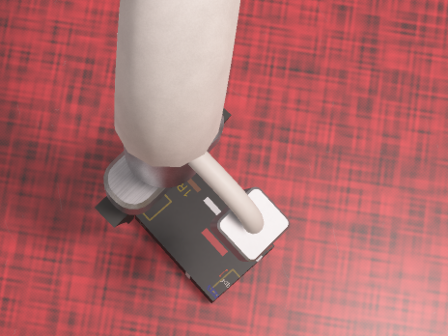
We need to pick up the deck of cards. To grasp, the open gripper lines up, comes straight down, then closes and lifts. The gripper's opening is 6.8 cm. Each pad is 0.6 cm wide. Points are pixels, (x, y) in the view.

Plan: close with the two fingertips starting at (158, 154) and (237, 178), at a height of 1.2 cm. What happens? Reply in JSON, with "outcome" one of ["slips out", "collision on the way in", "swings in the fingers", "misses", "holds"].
{"outcome": "slips out"}
